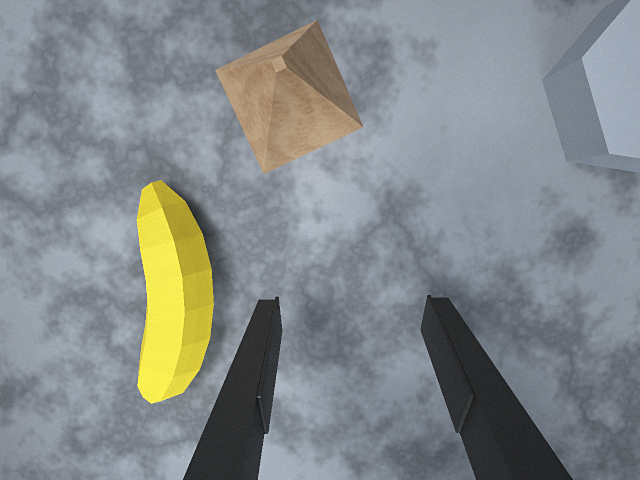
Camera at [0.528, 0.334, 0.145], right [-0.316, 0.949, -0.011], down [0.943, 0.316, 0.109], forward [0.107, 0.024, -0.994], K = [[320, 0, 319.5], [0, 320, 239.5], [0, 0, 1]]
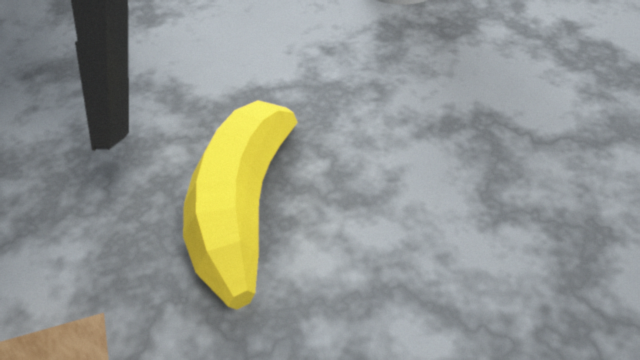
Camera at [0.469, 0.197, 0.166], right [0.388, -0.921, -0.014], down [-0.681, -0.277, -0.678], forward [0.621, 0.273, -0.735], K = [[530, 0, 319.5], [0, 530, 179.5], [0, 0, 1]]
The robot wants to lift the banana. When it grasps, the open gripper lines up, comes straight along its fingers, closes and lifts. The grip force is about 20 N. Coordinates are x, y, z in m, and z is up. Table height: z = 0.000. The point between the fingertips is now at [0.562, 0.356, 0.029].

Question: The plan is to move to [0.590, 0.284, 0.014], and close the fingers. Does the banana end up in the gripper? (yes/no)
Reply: yes

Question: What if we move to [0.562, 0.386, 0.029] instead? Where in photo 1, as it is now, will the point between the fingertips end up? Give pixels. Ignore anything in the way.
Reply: [427, 338]
